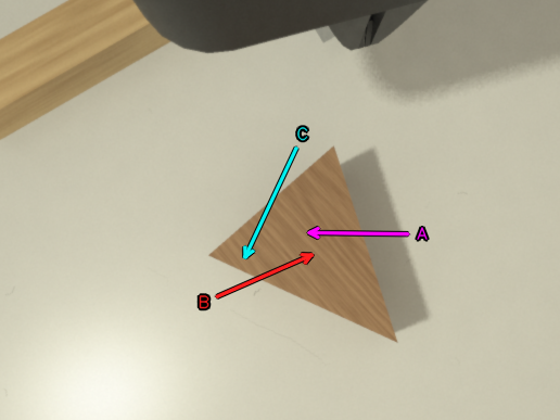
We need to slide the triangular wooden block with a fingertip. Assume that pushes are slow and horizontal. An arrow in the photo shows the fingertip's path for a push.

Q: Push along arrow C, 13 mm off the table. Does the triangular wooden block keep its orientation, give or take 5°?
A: No
